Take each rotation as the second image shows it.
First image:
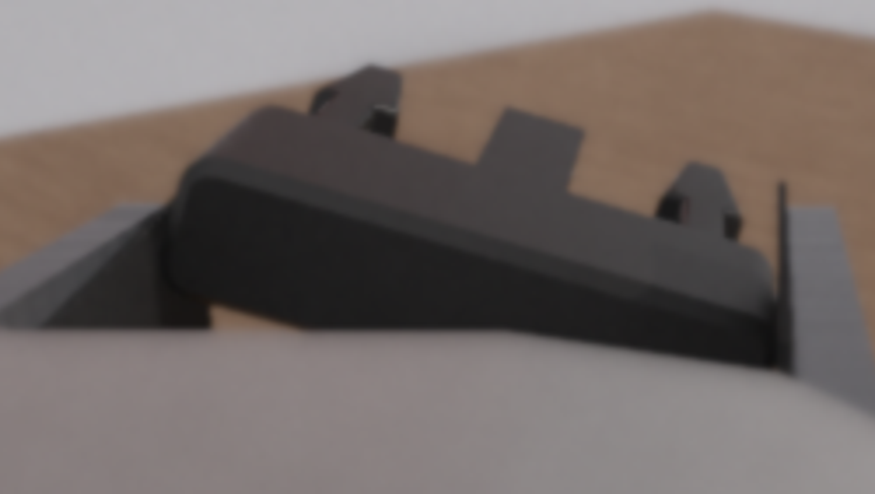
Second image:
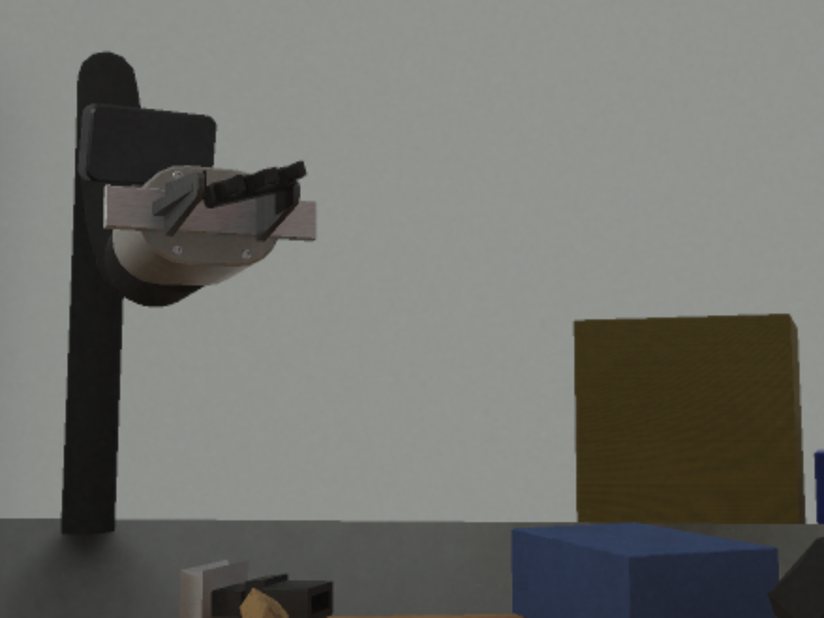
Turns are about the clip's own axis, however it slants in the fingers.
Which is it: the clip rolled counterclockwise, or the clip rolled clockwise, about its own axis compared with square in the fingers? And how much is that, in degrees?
18° counterclockwise

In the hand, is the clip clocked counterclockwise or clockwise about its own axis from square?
counterclockwise
